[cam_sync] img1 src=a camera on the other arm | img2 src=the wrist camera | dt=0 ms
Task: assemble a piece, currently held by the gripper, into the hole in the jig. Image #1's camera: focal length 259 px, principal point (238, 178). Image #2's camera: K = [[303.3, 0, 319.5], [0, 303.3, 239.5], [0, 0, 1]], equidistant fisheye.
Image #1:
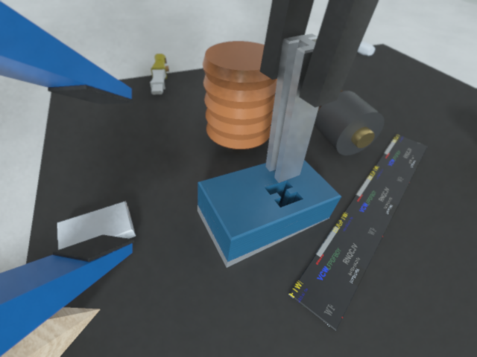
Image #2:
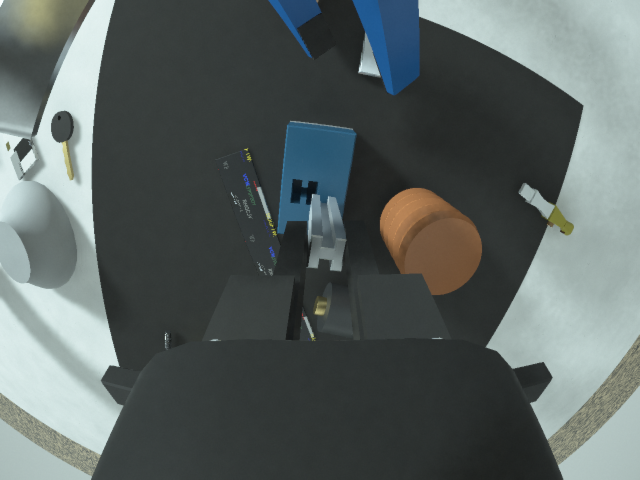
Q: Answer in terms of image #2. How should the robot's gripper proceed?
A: Swing the piece's tail end 6.1° away from the camera, pivoting on its tip. Move the piece 10.7 mm left and 7.1 mm toward the camera. Then push it straight in.
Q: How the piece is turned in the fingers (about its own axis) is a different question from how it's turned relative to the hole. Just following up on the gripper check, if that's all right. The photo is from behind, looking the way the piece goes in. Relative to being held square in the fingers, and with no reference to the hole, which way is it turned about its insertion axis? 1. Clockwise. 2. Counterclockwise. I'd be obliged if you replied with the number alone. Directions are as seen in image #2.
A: 1
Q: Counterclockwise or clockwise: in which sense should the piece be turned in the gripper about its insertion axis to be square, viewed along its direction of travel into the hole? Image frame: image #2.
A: Counterclockwise
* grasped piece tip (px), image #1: (282, 171)
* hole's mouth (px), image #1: (283, 193)
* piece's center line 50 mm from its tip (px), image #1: (299, 86)
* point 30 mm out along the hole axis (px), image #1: (299, 148)
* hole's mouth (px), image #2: (304, 192)
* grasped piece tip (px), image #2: (322, 206)
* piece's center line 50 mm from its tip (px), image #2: (325, 237)
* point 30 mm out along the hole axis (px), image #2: (301, 212)
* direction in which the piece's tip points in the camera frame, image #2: [-0.02, -0.37, 0.93]
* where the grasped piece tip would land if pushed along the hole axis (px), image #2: (322, 204)
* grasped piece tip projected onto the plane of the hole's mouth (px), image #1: (280, 176)
